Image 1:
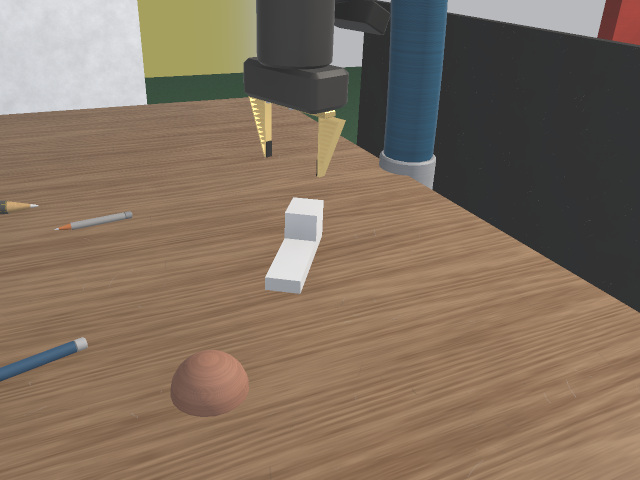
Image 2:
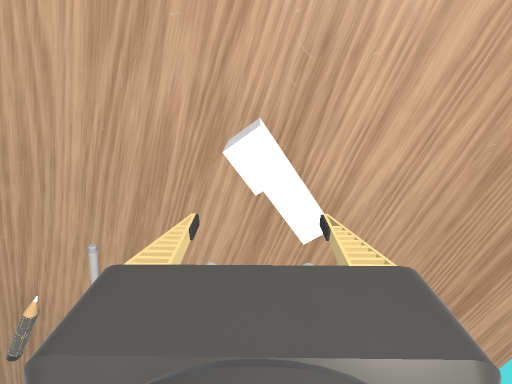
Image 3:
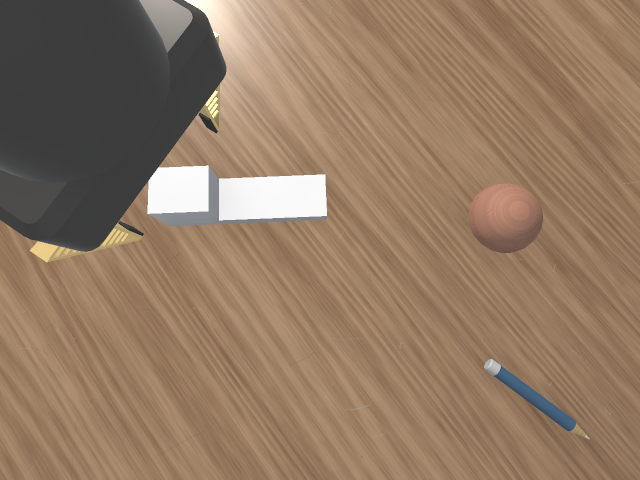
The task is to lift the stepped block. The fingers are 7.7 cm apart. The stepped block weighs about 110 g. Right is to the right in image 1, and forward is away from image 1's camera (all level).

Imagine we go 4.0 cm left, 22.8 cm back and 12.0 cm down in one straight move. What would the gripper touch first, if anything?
The table
